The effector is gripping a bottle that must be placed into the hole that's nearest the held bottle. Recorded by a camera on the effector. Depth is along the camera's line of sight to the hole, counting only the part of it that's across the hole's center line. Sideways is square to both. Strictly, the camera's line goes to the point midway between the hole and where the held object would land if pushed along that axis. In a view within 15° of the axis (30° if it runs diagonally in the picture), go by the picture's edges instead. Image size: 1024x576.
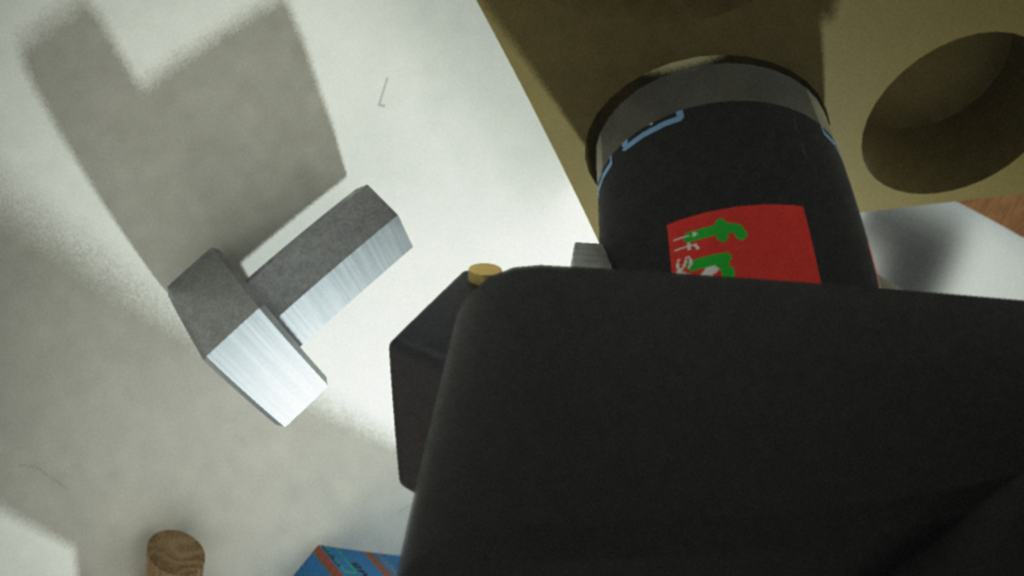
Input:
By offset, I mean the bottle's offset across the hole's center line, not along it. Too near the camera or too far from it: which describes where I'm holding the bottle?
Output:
Too near the camera.
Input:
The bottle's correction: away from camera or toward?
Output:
Away from the camera.
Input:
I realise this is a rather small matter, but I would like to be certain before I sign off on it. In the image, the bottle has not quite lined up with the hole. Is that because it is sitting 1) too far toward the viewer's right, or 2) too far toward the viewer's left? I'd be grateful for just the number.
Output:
1
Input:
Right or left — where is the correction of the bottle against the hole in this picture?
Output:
Left
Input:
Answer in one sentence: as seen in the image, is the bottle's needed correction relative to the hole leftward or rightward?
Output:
Its needed correction is leftward.
